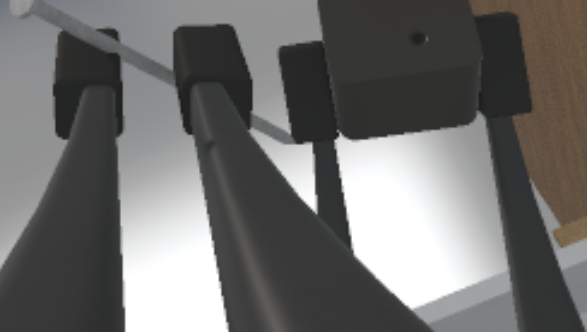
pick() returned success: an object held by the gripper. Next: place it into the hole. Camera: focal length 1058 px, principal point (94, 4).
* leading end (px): (294, 143)
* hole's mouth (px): (418, 37)
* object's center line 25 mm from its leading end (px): (214, 100)
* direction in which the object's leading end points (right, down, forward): [0.65, 0.36, 0.67]
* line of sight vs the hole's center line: 31 deg
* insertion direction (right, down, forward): [0.26, 0.54, 0.80]
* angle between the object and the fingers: 59 deg
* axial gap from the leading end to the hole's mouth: 8 mm
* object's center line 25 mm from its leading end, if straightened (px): (278, 74)
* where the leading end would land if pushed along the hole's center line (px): (299, 161)

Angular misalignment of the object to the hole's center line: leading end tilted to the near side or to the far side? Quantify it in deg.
far side, 6 deg

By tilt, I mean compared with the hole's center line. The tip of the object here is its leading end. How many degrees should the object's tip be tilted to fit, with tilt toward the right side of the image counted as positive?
-25°

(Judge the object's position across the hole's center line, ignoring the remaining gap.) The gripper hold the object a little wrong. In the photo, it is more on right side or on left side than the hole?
Left side

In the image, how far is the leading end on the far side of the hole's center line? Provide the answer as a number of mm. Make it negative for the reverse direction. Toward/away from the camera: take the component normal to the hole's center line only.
-23
